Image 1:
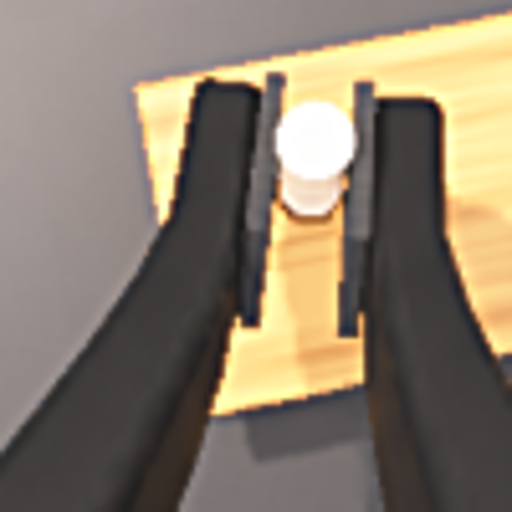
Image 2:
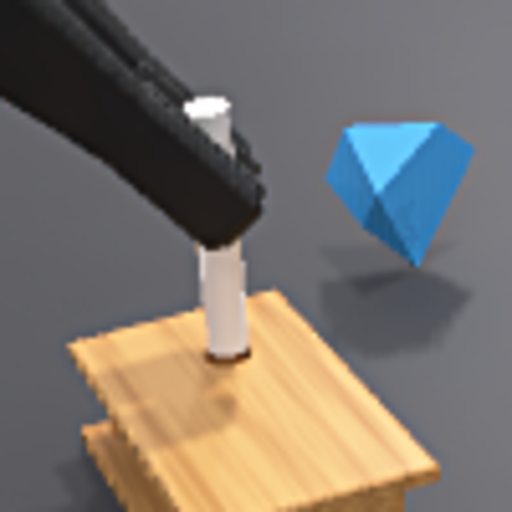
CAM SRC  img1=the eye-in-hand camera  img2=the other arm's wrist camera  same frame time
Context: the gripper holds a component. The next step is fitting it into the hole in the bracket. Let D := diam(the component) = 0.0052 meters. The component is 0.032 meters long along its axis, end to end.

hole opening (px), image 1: [309, 188]
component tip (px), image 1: [310, 185]
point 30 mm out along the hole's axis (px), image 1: [314, 149]
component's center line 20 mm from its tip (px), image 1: [313, 159]
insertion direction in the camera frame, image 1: [-0.07, 0.19, 0.98]
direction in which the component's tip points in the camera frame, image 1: [-0.06, 0.20, 0.98]
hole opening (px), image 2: [227, 353]
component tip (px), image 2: [228, 345]
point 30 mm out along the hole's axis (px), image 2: [205, 130]
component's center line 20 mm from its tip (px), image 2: [214, 199]
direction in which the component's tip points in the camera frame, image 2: [0.12, 0.83, 0.54]
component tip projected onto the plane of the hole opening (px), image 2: [229, 353]
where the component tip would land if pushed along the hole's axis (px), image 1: [310, 186]
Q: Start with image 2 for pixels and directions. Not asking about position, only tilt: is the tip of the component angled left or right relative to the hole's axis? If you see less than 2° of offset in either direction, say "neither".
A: neither
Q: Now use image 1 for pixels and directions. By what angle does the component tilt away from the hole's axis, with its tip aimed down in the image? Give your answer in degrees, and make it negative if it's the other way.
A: 0
